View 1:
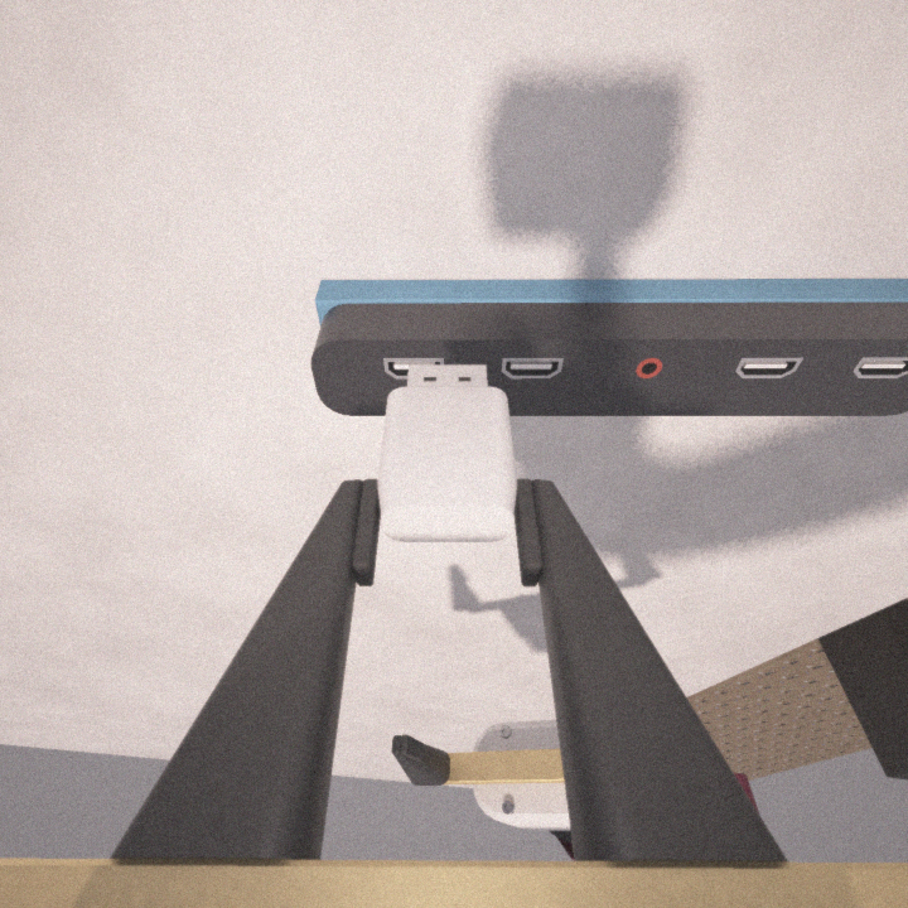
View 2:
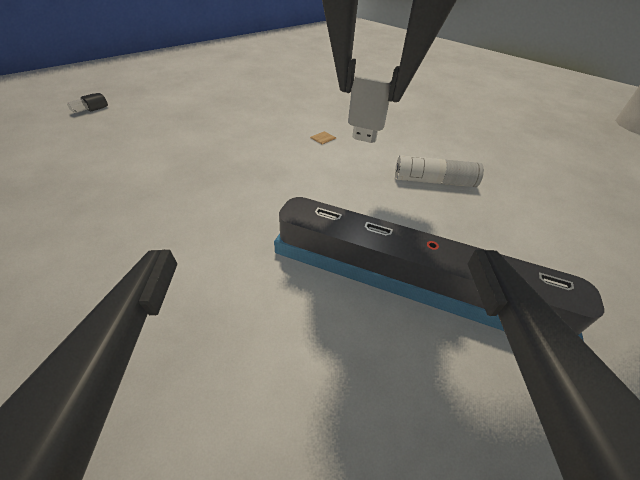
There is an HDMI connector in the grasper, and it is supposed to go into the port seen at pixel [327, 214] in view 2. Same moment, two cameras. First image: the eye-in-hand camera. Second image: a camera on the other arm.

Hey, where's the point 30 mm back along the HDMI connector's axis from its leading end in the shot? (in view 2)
(371, 86)

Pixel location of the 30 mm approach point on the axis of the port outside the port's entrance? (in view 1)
(409, 446)

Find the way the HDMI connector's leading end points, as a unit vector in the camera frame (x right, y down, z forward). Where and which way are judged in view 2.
[-0.05, 0.71, 0.70]

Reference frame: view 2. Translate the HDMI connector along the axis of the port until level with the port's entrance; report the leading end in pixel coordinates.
(355, 193)

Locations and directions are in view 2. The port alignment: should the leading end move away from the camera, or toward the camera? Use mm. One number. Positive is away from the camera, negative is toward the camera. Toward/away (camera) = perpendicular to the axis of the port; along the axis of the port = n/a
-25.0

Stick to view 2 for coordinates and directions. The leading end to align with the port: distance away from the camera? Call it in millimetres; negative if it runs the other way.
-25.0

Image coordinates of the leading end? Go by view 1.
(447, 374)

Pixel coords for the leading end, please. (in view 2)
(363, 139)

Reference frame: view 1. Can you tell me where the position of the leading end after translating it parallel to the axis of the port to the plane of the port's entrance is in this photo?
(447, 271)

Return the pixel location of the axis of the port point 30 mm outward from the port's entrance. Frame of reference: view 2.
(331, 172)

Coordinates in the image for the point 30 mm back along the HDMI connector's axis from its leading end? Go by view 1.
(447, 502)

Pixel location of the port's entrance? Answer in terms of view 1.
(414, 368)
